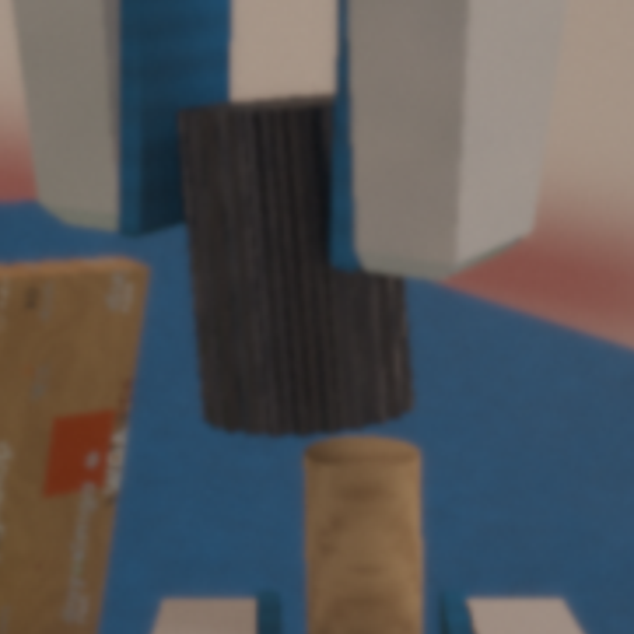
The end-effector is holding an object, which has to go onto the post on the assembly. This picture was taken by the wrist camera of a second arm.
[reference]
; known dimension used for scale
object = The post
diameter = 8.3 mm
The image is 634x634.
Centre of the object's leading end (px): (308, 411)
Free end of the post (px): (361, 451)
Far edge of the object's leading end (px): (309, 389)
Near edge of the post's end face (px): (362, 468)
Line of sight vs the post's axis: 74°
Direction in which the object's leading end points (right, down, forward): [0.09, 1.00, 0.04]
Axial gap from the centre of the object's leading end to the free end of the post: 3.5 mm
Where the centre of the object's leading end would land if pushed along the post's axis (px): (308, 459)
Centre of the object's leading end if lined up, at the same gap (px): (360, 403)
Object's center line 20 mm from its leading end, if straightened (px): (302, 127)
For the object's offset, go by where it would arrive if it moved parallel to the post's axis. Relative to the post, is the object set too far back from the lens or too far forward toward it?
Too far forward toward the lens, 2.1 mm.
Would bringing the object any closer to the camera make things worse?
Yes
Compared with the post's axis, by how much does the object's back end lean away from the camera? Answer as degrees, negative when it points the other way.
+2
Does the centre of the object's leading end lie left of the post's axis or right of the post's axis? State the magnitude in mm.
Left, 3.7 mm
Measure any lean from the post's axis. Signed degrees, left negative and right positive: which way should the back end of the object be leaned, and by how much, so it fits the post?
+4°
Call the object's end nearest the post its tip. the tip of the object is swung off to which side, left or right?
right
